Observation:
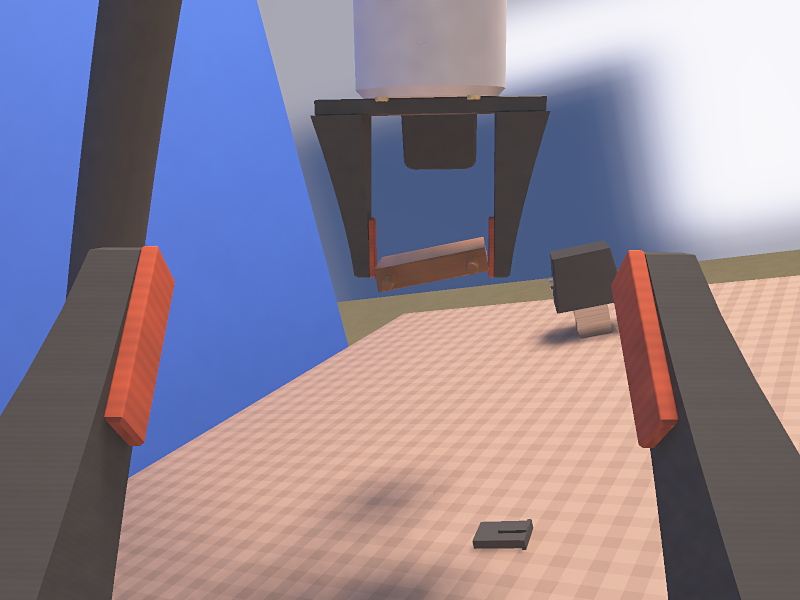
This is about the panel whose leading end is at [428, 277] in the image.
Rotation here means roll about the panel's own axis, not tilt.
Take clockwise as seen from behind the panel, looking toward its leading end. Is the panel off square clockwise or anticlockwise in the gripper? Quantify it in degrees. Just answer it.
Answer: Clockwise, 11°

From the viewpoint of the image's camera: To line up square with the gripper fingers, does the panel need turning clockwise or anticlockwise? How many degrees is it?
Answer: Clockwise, 11°

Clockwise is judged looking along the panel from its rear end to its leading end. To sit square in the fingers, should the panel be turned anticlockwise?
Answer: Yes

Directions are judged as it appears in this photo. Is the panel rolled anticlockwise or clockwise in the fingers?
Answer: Anticlockwise
